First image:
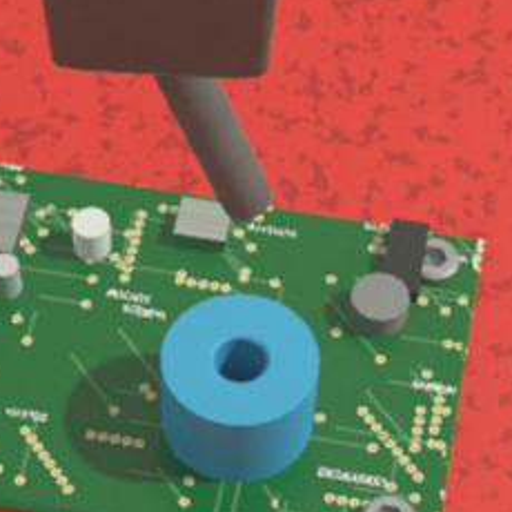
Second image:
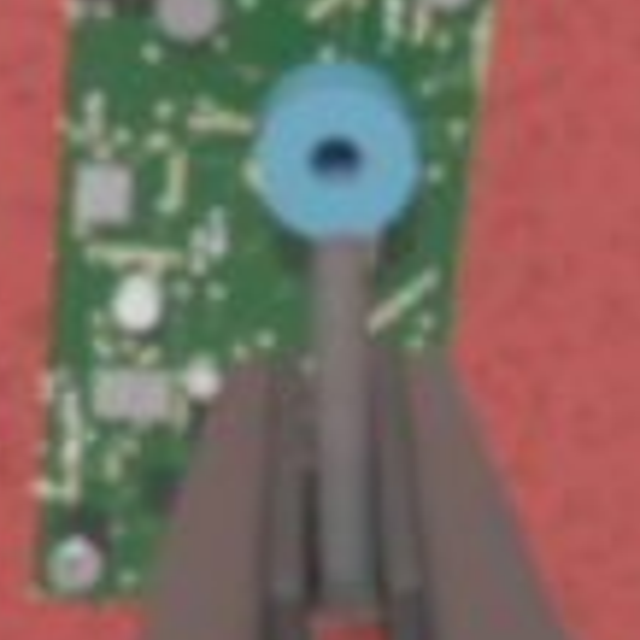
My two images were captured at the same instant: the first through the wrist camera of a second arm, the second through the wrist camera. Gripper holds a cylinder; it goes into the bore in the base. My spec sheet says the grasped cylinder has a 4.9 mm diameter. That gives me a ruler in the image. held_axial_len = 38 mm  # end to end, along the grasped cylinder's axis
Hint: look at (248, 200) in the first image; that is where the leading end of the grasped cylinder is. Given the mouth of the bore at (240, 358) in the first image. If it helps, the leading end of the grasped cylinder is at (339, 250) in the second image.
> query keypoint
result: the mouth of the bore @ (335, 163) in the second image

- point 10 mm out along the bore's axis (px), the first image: (242, 301)
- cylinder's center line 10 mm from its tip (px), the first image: (211, 128)
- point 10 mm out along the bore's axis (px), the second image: (337, 194)
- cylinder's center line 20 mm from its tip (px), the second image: (341, 415)
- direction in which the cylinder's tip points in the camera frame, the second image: [-0.07, -0.57, 0.82]
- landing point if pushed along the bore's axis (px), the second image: (336, 163)
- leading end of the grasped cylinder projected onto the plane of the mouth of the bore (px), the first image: (240, 358)

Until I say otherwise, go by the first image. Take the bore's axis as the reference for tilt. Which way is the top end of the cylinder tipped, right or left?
It's tipped left.
